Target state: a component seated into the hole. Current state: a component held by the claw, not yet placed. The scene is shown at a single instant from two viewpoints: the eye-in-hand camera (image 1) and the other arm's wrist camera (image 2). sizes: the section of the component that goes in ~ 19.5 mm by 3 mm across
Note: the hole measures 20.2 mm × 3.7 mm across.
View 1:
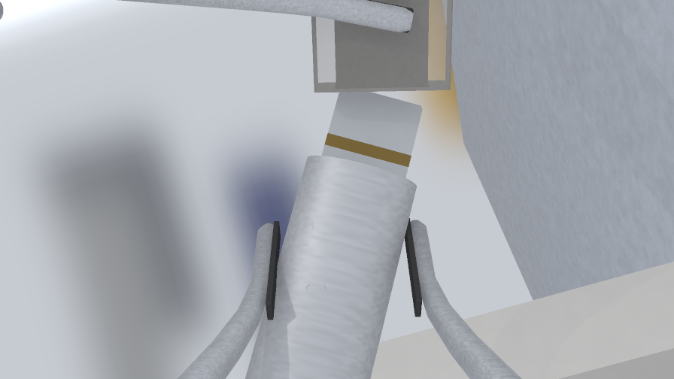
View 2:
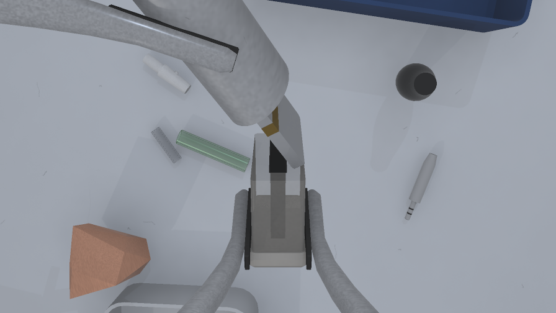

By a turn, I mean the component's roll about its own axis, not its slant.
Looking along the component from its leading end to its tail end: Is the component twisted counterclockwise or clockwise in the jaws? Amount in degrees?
counterclockwise, 4 degrees
